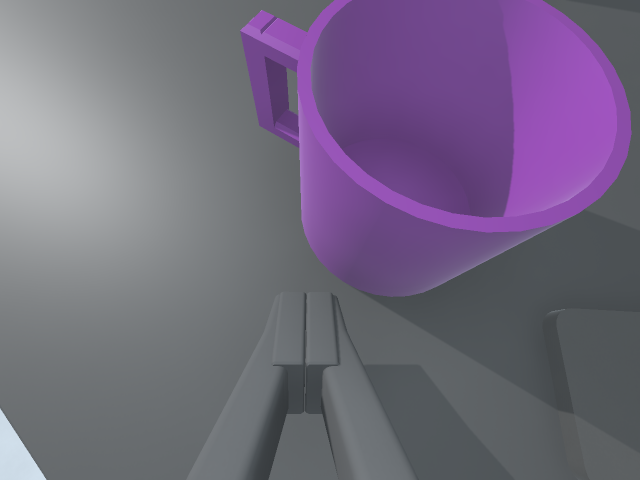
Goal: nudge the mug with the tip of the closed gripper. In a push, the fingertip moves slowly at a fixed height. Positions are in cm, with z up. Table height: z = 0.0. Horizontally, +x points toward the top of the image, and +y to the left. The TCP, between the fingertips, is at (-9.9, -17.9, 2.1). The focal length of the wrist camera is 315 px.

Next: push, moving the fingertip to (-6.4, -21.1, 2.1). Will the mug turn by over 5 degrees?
Yes.

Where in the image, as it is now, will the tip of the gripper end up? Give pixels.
(385, 229)

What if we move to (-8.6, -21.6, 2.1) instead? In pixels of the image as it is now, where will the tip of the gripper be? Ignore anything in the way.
(401, 281)

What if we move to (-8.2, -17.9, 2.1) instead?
(306, 272)

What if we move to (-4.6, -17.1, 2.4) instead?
(288, 185)

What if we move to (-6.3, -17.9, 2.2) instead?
(307, 226)
